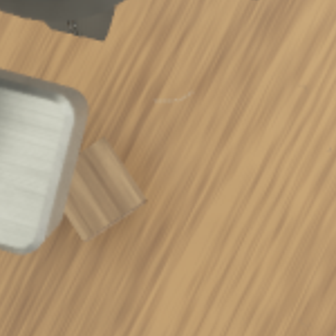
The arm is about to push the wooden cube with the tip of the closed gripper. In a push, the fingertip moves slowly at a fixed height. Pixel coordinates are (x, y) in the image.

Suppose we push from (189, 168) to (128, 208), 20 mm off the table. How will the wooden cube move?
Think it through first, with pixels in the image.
In the image, it goes mostly left.
The center of mass is at (95, 190).
The push's line passes below the center of mass.
Pushing left, below the center of mass, turns it clockwise.
Answer: It slides, and turns clockwise by about 45° (seen from above).
